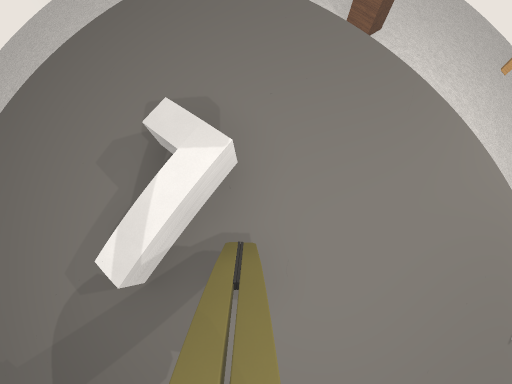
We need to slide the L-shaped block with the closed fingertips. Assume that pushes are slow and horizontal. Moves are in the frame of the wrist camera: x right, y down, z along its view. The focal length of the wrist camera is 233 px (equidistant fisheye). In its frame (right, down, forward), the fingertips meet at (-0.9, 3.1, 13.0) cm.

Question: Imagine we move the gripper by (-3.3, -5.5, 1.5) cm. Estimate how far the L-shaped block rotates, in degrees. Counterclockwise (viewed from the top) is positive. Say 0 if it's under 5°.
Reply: 26
